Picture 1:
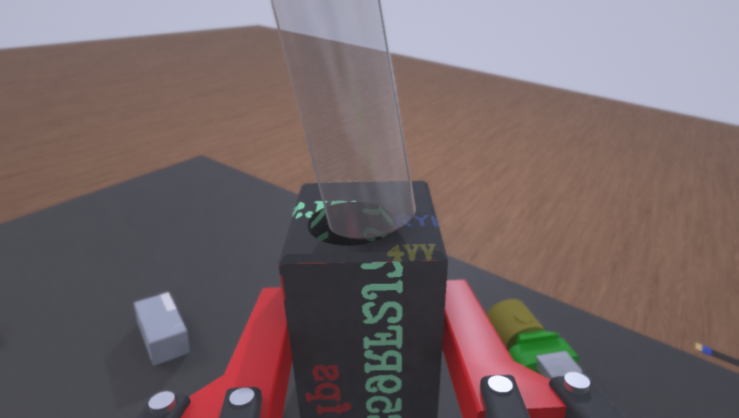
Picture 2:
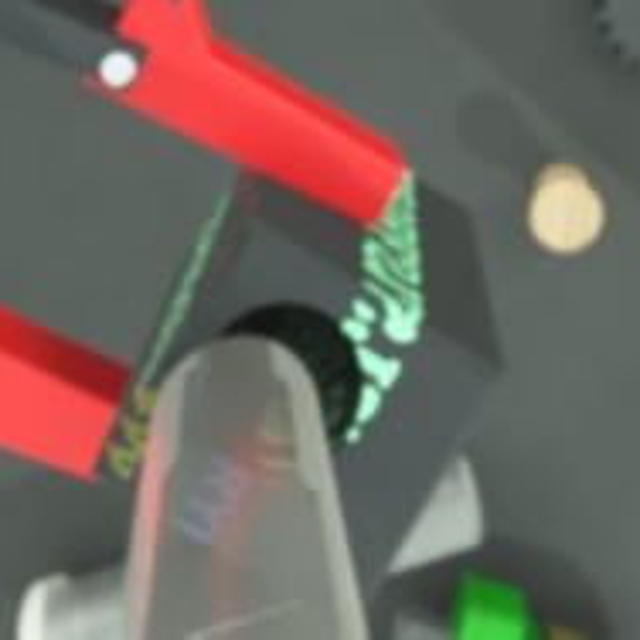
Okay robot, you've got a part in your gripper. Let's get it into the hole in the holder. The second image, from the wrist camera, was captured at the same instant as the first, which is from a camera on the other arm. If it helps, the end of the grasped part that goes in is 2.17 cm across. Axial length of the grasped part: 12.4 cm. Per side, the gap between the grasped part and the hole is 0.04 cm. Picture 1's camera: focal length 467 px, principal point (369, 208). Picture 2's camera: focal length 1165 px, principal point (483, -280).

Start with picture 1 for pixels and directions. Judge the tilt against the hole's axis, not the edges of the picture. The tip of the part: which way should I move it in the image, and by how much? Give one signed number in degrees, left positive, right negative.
9°
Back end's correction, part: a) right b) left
a
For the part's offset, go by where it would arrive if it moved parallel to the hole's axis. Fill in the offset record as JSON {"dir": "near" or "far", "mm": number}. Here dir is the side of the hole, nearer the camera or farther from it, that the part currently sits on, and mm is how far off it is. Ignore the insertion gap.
{"dir": "near", "mm": 3.5}
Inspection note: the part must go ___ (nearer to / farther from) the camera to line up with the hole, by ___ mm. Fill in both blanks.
Farther from, 3.5 mm
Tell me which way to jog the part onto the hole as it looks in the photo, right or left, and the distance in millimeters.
Left, 5.4 millimeters
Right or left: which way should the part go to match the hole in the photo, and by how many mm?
Left, 5.4 mm
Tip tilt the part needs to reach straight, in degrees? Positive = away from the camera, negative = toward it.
+3°
